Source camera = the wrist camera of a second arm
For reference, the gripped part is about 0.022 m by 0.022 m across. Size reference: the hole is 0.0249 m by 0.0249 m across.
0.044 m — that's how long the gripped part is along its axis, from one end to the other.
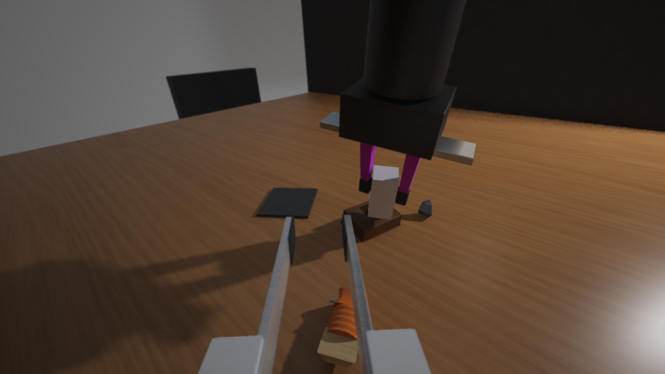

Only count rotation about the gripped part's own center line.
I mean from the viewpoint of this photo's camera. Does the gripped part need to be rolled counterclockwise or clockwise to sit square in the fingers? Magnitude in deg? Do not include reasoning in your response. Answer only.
18° clockwise
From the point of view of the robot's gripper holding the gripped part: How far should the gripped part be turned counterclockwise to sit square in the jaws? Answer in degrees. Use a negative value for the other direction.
-18
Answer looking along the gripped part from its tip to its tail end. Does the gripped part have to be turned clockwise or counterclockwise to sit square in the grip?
counterclockwise
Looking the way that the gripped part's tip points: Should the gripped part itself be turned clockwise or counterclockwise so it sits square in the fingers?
clockwise
